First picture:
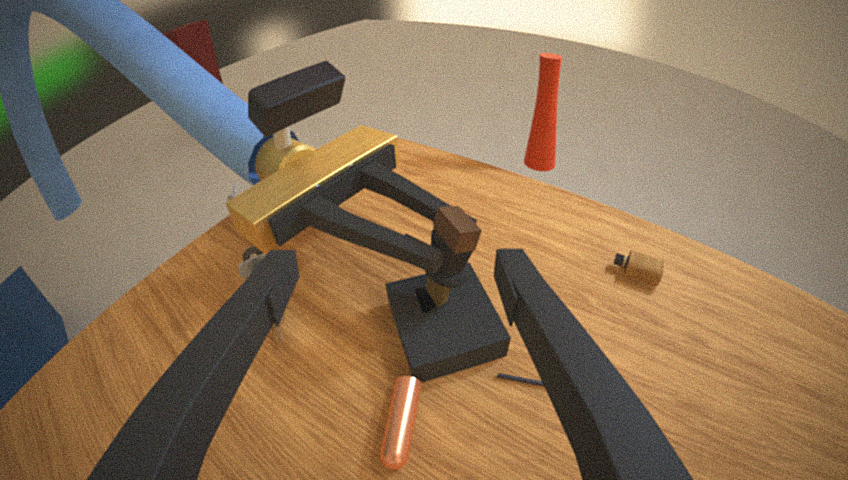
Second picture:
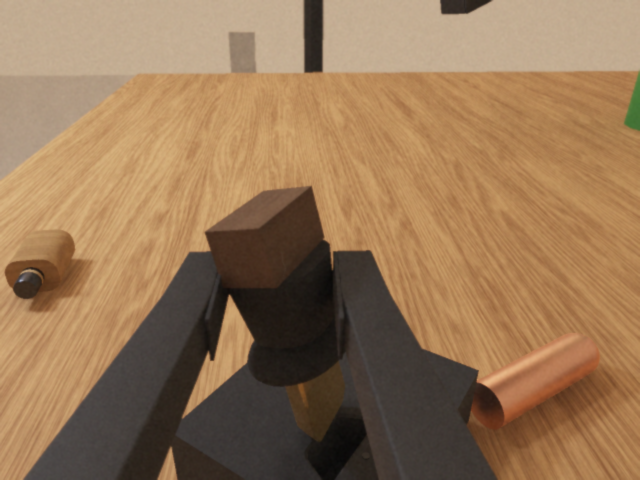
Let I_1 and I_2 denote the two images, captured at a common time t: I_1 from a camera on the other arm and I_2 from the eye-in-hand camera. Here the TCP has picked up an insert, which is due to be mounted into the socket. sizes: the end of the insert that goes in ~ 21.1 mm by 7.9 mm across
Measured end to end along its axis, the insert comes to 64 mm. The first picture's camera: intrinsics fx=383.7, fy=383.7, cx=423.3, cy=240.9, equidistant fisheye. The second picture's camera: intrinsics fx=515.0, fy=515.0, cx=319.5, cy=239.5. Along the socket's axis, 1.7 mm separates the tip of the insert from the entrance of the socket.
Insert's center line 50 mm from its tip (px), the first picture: [453, 238]
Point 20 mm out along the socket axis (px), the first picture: [424, 279]
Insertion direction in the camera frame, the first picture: [0.05, 0.74, 0.67]
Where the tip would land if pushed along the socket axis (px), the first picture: [436, 299]

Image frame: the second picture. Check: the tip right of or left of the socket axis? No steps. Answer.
Left

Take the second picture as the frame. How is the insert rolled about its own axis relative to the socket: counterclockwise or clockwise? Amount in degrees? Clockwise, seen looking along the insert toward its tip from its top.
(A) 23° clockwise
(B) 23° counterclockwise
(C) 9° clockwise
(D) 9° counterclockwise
D

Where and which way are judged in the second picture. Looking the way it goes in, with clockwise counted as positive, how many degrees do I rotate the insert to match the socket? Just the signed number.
+9
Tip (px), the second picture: [322, 418]

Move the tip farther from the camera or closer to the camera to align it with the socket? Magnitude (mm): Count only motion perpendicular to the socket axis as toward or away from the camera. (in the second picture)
Closer, 6.4 mm

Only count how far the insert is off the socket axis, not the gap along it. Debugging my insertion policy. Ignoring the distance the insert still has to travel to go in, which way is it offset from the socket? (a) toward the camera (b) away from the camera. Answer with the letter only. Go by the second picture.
b

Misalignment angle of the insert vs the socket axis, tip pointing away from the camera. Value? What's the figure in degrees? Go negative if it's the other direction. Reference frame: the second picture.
-6

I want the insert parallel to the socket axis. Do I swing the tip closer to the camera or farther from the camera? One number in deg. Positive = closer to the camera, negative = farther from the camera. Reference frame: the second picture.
-6
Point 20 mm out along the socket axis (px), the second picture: [339, 386]
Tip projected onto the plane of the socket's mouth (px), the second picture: [322, 422]
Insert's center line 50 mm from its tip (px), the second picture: [276, 261]

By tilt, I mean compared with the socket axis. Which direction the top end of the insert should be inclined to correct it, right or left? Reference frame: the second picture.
It should be inclined to the right.
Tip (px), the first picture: [436, 298]
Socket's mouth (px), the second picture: [337, 441]
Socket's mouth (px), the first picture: [425, 298]

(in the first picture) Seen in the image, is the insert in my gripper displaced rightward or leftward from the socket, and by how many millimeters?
Rightward, 7.6 mm

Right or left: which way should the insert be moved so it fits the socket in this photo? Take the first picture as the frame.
left
